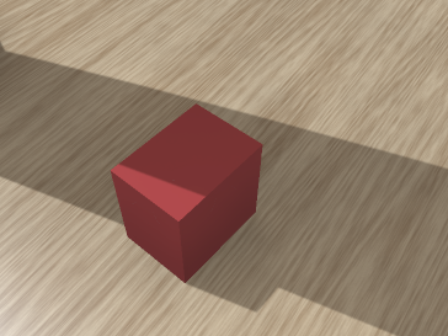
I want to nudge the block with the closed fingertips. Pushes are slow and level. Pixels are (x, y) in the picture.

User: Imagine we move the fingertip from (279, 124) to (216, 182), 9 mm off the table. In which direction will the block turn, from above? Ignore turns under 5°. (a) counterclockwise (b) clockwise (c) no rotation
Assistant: c
